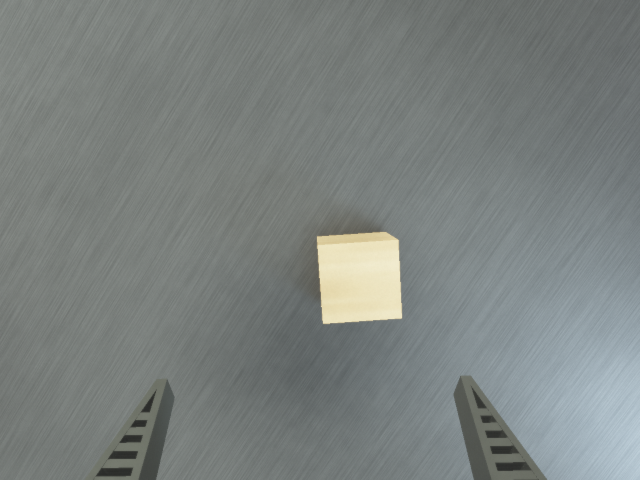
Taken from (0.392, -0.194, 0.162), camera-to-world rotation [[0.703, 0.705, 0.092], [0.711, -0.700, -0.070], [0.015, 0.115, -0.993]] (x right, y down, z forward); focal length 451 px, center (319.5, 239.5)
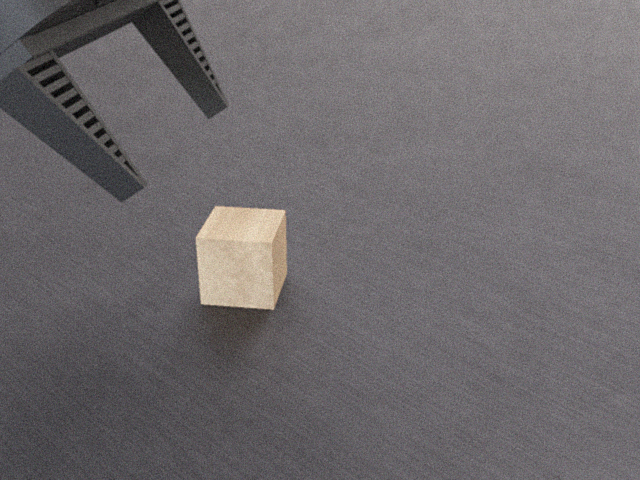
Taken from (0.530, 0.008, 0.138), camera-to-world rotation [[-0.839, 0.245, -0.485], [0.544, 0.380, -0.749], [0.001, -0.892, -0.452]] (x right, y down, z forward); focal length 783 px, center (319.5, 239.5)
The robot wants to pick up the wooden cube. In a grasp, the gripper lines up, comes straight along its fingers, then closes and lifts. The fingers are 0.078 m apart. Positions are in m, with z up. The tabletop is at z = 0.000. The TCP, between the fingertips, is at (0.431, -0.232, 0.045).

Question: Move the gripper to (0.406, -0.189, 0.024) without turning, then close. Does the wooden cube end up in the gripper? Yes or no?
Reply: No
